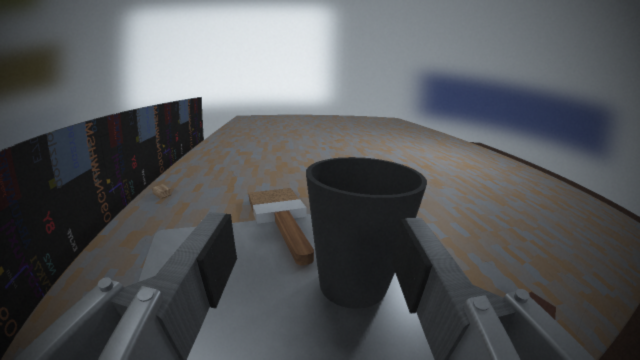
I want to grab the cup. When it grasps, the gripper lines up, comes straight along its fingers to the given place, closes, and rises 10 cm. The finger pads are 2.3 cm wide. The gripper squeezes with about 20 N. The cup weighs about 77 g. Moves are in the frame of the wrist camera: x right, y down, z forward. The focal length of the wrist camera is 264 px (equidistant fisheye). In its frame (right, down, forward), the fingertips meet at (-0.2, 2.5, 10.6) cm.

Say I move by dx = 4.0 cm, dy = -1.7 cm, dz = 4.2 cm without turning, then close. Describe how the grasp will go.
It slips out as the fingers close.
